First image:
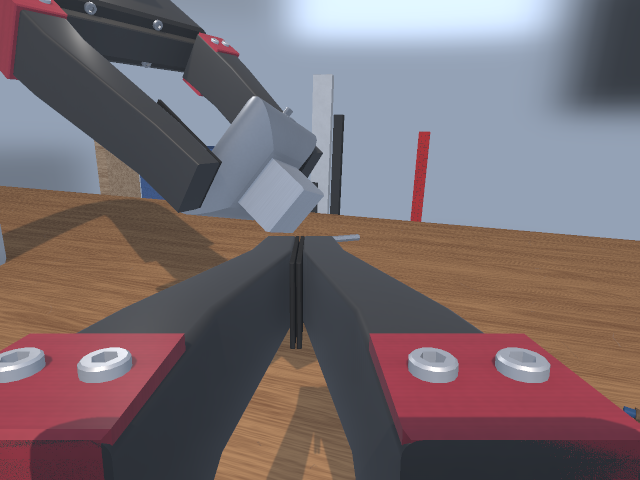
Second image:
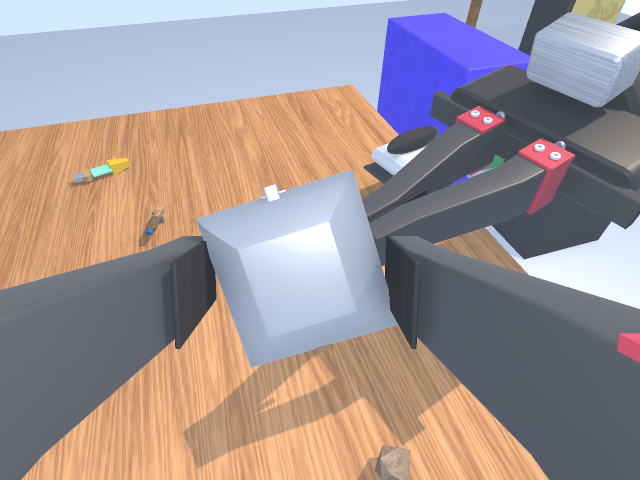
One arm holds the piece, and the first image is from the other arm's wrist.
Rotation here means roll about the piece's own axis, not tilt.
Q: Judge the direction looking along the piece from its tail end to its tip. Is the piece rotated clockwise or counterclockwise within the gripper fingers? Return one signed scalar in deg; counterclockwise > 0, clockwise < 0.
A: 18

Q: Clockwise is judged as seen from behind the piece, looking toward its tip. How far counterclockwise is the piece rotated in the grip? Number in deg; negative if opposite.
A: 18
